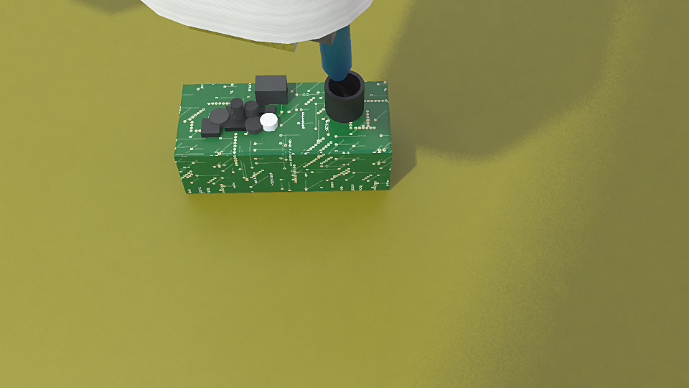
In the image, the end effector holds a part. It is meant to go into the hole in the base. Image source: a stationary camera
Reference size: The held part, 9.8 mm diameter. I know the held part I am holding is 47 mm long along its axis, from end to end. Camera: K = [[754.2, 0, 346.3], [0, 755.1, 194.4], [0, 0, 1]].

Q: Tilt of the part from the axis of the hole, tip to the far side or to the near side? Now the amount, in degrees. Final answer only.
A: Far side, 7°
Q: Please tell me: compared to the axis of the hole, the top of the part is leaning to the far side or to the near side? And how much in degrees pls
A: Near side, 7°
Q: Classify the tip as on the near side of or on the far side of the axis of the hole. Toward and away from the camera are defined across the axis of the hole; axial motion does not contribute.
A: Far side
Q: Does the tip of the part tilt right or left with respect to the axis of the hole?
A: Right
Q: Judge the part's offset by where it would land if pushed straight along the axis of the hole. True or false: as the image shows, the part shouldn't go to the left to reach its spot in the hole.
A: True
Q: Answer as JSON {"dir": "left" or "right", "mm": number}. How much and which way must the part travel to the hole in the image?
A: {"dir": "right", "mm": 2.1}
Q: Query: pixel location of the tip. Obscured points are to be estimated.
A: (337, 74)
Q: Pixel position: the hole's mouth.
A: (344, 84)
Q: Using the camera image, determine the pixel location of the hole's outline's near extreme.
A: (344, 97)
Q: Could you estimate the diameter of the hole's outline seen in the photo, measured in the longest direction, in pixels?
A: 32 px
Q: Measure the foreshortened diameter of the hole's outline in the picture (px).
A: 24 px
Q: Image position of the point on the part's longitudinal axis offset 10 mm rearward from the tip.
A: (336, 56)
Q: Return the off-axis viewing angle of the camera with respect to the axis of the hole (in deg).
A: 41°
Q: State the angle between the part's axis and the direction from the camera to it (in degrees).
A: 35°
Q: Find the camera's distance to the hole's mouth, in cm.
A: 25.1 cm
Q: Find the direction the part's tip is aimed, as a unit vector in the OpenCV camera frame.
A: [0.04, 0.43, 0.90]
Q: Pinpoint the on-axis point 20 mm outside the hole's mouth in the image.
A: (344, 41)
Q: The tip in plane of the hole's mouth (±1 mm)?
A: Yes
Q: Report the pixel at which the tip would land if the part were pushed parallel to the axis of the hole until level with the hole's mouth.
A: (338, 75)
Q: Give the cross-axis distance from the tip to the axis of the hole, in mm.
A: 4.5 mm
